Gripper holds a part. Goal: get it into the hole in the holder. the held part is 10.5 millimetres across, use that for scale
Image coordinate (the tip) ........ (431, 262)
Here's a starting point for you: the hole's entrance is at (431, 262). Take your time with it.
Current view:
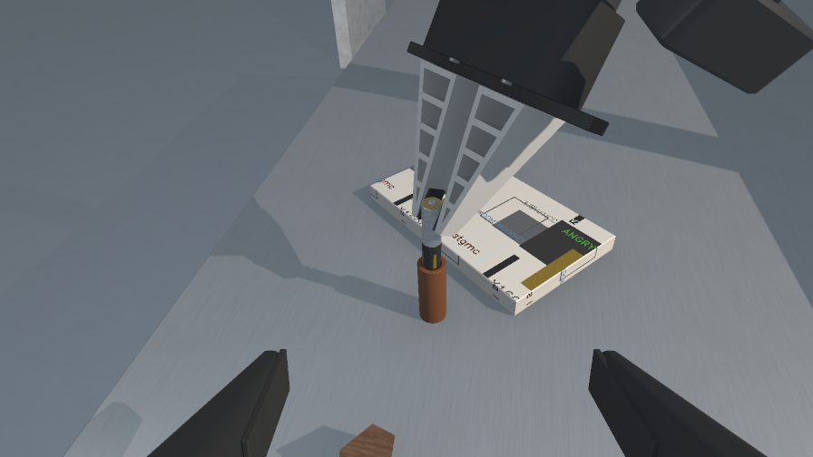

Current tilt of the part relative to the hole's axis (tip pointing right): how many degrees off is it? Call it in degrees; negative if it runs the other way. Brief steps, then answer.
Tip at (431, 262)
30 mm back along its center line: (431, 223)
If it were straight, that would be at (430, 220)
The difference has a component of 1.4 px right
At about 1.92 px/mm, that's 1.4 / 1.92 = 0.7 mm
Its upper end leans asin(0.7 / 30) = 1° that way, so its tip points left
Answer: -1
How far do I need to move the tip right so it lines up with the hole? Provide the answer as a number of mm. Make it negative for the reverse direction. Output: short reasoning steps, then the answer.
Tip at (431, 262), hole at (431, 262)
Gap along the axis ≈ 0.5 mm
Pushed straight in, it lands at (431, 263)
Its miss has a component of 0.2 px left
Scale that way ≈ 1.79 px/mm
Offset = 0.2 / 1.79 = 0.1 mm
Answer: 0.1
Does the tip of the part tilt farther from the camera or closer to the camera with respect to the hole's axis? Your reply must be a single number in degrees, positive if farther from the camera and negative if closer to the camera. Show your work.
Tip at (431, 262)
30 mm back along its center line: (431, 223)
If it were straight, that would be at (430, 220)
The difference has a component of 2.8 px closer to the camera
At about 1.21 px/mm, that's 2.8 / 1.21 = 2.3 mm
Its upper end leans asin(2.3 / 30) = 4° that way, so its tip points farther from the camera
Answer: 4
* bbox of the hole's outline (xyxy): [421, 256, 441, 269]
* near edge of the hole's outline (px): (431, 269)
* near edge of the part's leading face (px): (431, 269)
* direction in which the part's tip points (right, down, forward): [0.03, 0.72, 0.70]
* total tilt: 5 degrees
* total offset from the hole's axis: 0.1 mm
